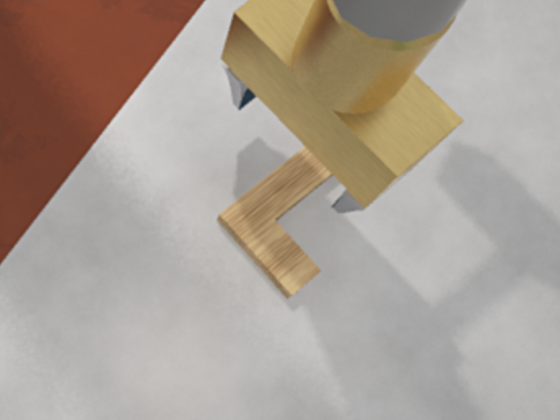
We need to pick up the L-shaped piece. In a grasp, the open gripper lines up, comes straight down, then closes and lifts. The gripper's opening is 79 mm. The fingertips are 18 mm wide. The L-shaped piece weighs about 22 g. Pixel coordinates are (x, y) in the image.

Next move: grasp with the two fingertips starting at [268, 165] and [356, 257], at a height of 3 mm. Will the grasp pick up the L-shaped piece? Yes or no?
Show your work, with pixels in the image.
Way in: clear.
The fingers overlap it by 8 mm from their tips.
Width at the pads: 23 mm
Once gripped, the pads press on it head-on.
Weight: about 22 g
Center of mass: [292, 200], 11 mm horizontally from the middle of where it's gripped
The pads can hold that.
Answer: Yes
